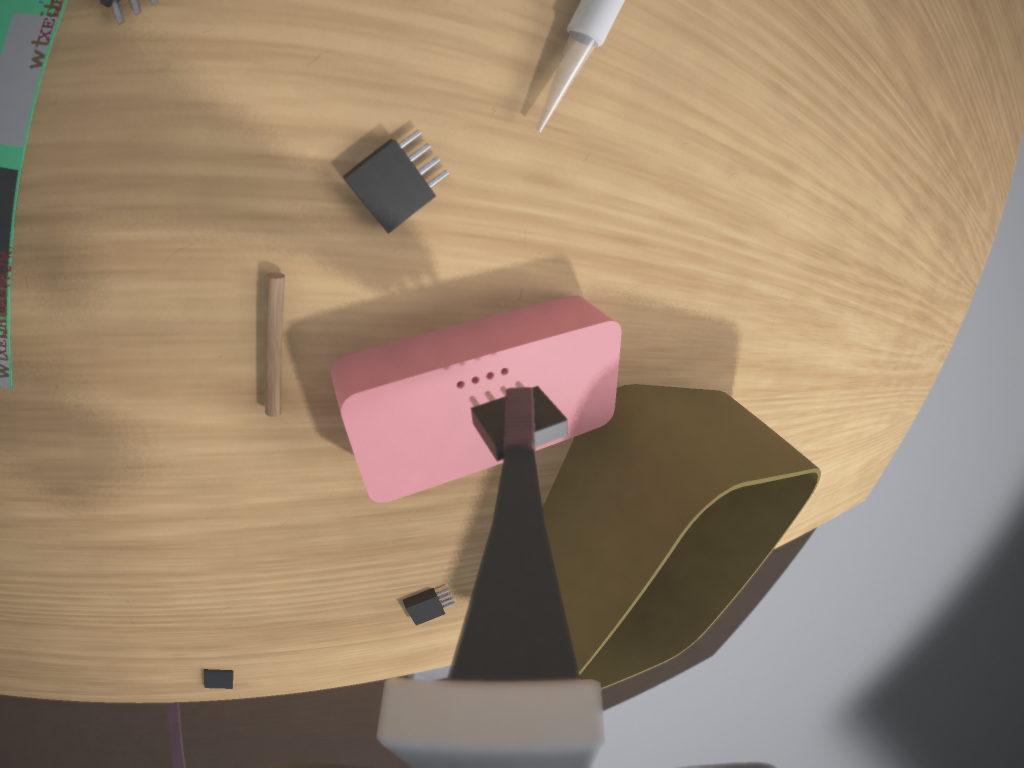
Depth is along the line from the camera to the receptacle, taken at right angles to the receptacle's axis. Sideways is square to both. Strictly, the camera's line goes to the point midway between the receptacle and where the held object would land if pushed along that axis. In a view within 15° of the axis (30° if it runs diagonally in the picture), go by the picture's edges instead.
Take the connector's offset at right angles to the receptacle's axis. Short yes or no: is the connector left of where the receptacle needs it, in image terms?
No
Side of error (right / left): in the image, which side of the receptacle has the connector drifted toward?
Right
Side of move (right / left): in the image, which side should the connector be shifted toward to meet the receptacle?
Left
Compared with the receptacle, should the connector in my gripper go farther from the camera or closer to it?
It should go farther from the camera.
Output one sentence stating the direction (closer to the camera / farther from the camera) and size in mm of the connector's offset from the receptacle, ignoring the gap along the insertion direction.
The connector is 1 mm closer to the camera.
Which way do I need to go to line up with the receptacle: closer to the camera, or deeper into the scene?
Deeper into the scene.
